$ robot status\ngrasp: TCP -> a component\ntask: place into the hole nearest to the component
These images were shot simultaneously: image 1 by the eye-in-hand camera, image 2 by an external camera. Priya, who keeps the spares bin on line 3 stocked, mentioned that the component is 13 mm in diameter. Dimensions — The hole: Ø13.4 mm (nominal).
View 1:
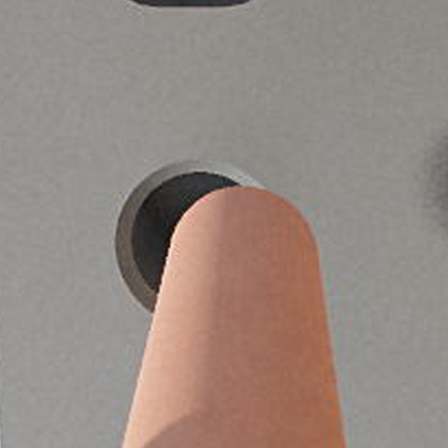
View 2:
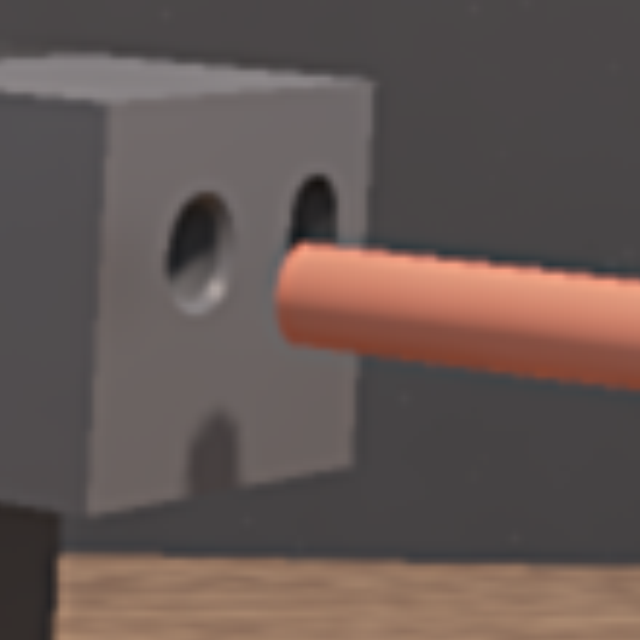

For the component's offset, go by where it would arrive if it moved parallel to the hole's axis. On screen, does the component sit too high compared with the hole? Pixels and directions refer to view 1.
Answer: Yes
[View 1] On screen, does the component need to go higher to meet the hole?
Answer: No
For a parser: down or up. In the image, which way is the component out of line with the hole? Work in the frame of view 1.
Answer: up
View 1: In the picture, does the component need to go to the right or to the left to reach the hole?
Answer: It needs to go to the left.
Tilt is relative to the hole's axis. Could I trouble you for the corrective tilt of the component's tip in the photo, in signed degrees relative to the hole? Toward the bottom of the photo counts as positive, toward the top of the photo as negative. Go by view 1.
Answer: -3°
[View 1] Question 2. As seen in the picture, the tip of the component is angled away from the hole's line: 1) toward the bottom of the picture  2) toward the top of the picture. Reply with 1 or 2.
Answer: 1
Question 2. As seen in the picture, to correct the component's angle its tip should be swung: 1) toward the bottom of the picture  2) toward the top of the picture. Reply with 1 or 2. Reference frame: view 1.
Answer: 2
